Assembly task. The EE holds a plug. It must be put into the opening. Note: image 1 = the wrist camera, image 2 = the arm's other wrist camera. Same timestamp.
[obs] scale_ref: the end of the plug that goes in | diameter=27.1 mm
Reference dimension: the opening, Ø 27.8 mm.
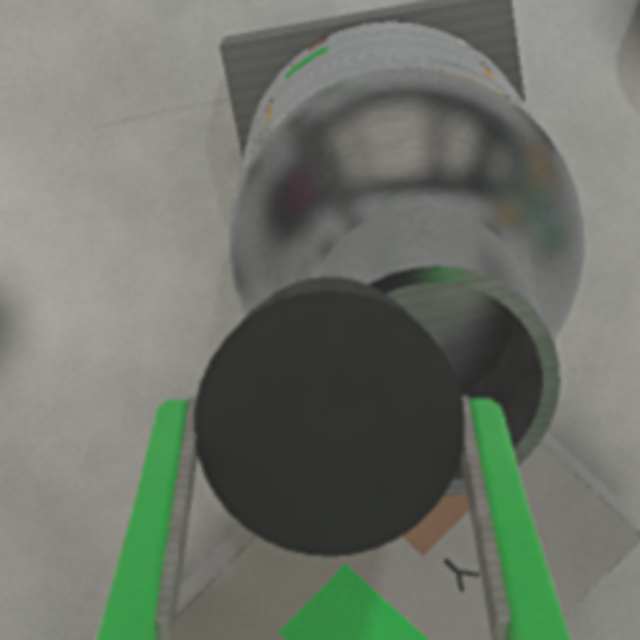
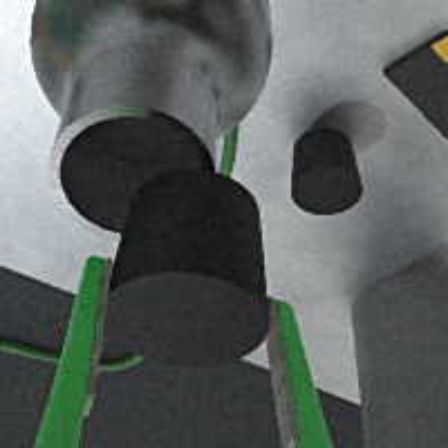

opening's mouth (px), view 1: (433, 385)

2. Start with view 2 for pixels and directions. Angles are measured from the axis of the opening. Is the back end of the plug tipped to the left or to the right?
left

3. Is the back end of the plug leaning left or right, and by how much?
Left, 2°
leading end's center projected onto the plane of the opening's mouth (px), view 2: (195, 205)
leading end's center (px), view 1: (329, 375)
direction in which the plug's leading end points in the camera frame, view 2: [0.08, -0.72, 0.68]
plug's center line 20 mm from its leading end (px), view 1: (329, 414)

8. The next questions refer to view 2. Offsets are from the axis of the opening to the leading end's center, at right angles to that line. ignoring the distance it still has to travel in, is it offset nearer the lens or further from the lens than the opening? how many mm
further from the lens, 5 mm
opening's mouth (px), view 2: (131, 178)
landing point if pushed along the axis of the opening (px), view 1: (329, 366)
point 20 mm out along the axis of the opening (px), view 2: (121, 246)
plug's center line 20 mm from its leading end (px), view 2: (186, 300)
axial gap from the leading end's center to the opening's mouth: 3 mm
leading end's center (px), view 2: (194, 213)
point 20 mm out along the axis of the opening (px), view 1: (448, 458)
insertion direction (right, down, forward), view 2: [0.04, -0.58, 0.81]

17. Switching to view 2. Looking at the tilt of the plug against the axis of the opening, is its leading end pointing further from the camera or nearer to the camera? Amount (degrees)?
nearer, 11°
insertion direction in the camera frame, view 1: [0.01, -0.30, 0.95]
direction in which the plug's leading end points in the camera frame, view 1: [0.01, -0.11, 0.99]

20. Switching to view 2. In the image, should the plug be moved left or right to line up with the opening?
Left

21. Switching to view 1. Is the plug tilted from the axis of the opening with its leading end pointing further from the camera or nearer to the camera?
further

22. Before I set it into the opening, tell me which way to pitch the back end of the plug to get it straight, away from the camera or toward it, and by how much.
Away from the camera by 11°
